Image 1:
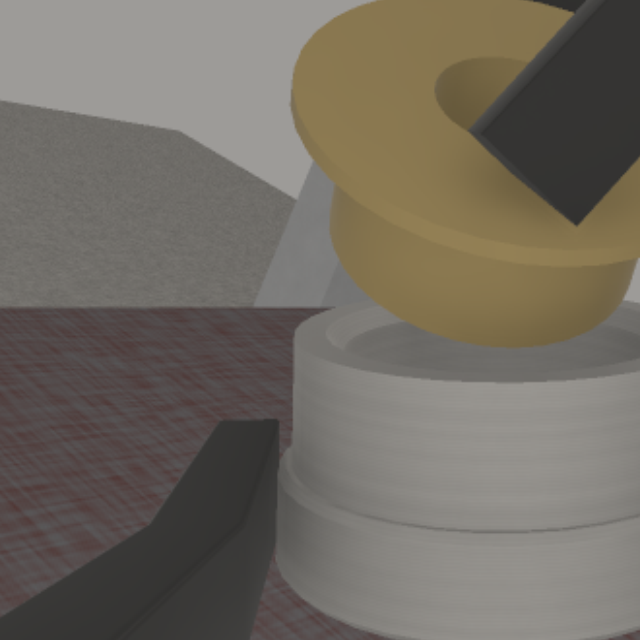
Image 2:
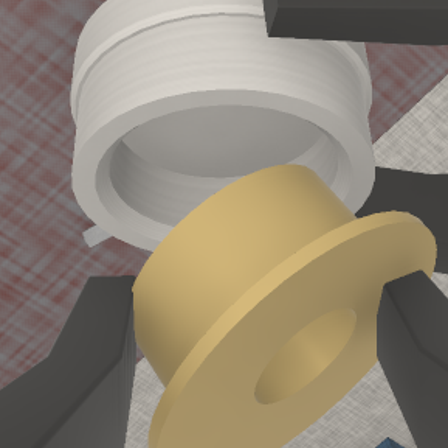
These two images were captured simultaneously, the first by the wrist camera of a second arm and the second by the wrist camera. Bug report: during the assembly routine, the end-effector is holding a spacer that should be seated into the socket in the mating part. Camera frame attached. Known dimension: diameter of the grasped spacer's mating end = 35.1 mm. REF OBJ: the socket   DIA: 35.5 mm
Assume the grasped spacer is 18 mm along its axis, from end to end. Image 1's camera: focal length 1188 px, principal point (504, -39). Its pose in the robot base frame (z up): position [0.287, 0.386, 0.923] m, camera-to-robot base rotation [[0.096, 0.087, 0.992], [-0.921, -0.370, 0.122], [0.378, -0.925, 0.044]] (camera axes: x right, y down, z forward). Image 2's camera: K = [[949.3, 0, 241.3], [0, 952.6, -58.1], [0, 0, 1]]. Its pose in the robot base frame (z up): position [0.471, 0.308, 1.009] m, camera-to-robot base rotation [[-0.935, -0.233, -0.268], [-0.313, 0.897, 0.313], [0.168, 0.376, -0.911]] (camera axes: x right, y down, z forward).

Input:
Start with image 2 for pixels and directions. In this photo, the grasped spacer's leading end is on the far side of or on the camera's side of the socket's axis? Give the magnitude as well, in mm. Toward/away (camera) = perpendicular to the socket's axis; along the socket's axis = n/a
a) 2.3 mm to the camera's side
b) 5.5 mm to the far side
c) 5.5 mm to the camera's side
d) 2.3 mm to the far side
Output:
d
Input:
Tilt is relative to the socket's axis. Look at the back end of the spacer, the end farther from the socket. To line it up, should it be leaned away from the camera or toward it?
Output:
Away
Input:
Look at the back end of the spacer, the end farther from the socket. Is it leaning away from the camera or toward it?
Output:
Toward it
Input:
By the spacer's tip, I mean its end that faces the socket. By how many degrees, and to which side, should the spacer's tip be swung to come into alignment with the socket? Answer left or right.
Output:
33 degrees, right
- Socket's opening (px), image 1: (499, 328)
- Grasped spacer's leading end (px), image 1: (482, 233)
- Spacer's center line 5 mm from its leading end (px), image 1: (490, 198)
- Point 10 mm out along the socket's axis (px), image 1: (500, 239)
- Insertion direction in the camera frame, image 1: [-0.01, 1.00, -0.09]
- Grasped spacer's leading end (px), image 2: (230, 257)
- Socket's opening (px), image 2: (224, 183)
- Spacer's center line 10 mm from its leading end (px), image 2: (270, 309)
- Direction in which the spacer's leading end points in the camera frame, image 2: [-0.57, -0.52, 0.63]
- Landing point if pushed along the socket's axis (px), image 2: (228, 191)
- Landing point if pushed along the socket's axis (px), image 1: (481, 330)
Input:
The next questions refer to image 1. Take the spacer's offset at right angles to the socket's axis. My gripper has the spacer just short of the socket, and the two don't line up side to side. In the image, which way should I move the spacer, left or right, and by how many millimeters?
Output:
Right, 2.1 mm
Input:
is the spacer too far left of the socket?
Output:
yes
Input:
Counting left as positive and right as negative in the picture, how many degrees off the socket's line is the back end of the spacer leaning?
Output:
-11°
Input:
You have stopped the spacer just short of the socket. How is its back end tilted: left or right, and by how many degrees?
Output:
Right, 11°
